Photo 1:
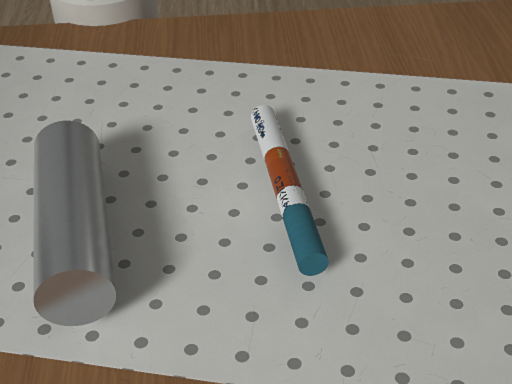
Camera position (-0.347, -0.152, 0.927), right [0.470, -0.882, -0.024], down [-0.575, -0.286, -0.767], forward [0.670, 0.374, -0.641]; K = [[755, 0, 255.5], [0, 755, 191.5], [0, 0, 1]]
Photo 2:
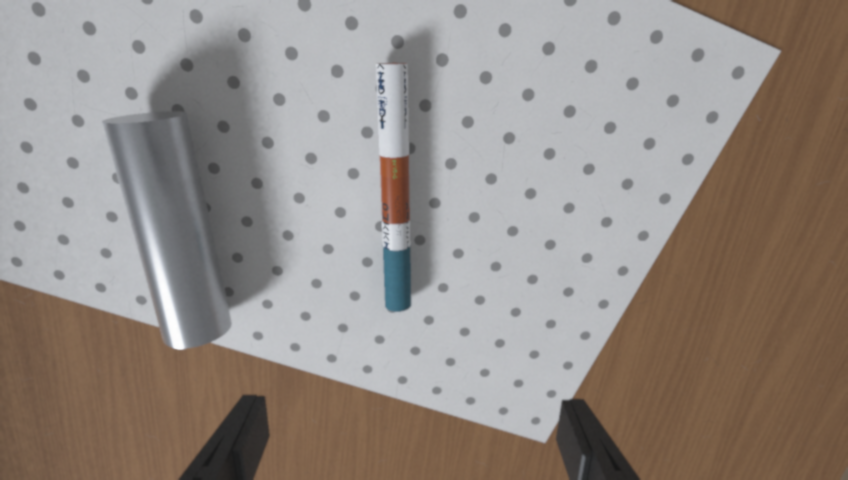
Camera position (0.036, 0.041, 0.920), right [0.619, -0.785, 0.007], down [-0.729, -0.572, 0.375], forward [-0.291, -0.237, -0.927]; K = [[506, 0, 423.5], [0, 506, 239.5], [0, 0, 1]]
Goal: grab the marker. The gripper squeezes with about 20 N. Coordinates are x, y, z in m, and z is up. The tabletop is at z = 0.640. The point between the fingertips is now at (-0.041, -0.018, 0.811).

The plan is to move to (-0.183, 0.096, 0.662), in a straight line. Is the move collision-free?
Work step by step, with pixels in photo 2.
Path of the gripper's tip: (413, 417) to (109, 293)
Height above the table: 0.171 m to 0.022 m
After 0.214 m, a finger hits the steel rod at (197, 310).
Answer: No.

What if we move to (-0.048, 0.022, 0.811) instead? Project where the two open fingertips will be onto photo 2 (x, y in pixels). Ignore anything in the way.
(122, 357) and (429, 361)

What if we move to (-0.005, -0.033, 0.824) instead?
(391, 391) and (726, 395)
